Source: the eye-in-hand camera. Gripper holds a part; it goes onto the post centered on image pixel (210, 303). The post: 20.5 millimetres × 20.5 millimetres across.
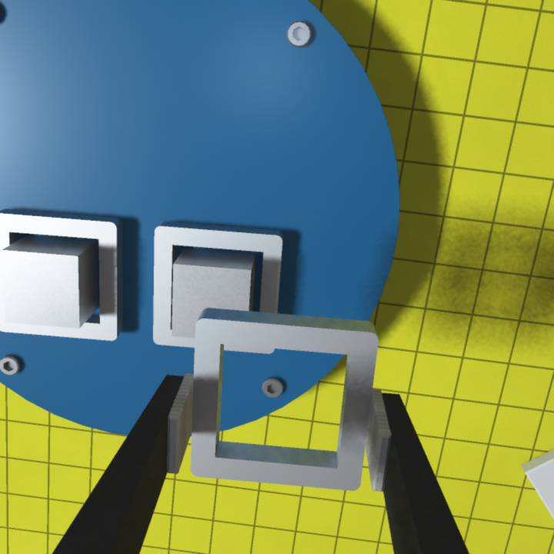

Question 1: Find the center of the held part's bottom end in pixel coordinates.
(282, 393)

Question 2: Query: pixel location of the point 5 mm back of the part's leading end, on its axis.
(281, 404)

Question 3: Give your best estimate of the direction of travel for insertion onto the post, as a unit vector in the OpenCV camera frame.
[0.05, -0.30, 0.95]

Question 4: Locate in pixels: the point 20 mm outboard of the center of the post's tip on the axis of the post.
(198, 332)

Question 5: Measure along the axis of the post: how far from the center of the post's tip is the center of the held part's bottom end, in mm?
39.7 mm

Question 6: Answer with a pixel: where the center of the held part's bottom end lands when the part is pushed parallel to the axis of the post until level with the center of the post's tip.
(288, 323)

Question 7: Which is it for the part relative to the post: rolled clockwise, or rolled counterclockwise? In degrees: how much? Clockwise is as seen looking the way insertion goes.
0°

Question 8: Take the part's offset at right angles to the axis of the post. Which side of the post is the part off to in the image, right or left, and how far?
Right, 21.3 mm

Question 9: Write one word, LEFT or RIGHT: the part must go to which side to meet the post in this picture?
LEFT

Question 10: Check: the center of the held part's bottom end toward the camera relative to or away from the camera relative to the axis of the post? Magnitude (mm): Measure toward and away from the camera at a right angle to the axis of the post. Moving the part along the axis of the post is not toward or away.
0.1 mm away

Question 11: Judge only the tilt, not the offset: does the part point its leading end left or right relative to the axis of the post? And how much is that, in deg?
0°

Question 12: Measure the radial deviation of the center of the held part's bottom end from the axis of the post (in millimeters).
21.3
